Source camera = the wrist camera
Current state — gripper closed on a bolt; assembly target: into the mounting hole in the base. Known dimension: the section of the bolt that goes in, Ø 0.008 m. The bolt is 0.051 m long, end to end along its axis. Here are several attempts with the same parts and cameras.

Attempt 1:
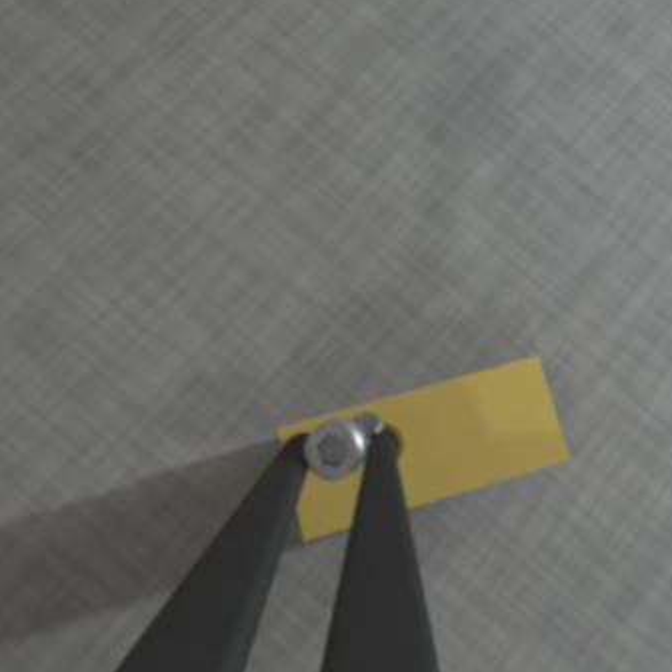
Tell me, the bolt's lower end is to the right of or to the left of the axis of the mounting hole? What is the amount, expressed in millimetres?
3.9 mm left

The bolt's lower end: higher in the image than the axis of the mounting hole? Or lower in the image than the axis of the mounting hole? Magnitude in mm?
5.3 mm higher

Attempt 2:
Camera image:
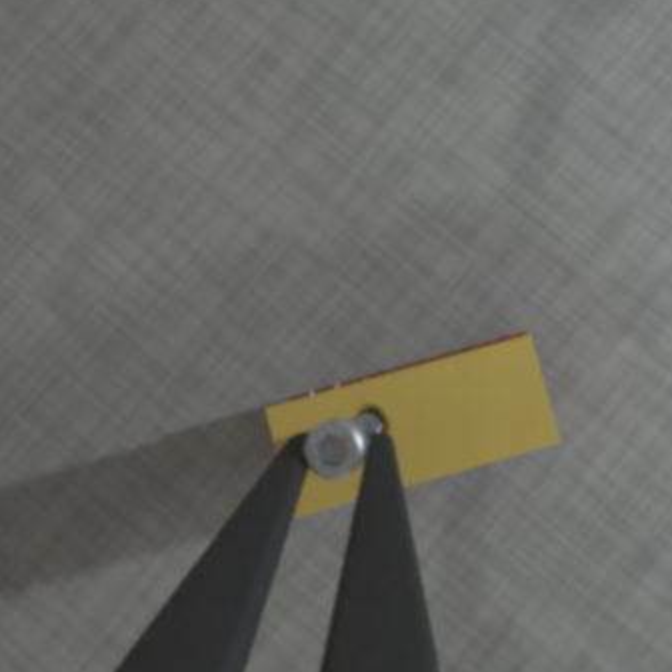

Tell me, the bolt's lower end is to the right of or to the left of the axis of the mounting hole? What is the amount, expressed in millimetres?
0.1 mm right

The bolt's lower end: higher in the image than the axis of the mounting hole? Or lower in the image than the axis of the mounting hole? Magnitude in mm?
0.0 mm
